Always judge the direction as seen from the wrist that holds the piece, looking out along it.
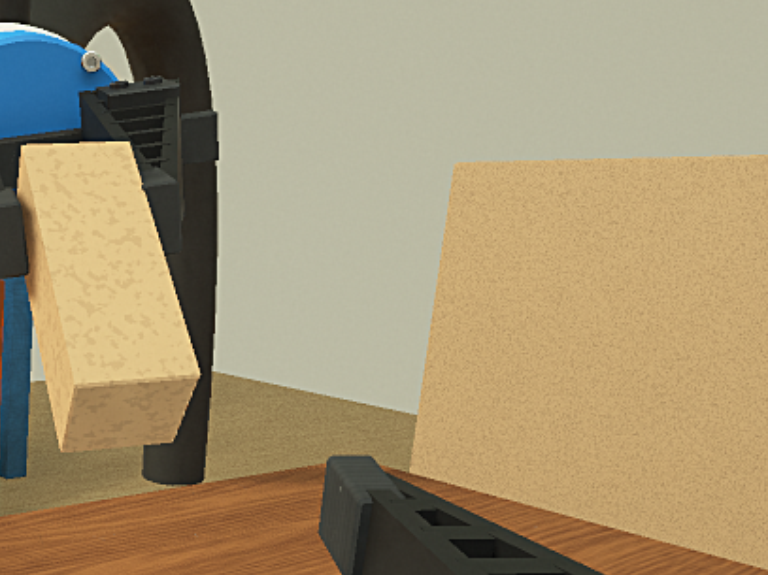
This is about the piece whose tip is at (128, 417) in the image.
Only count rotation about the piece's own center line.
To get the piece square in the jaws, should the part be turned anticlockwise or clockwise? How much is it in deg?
7 degrees clockwise
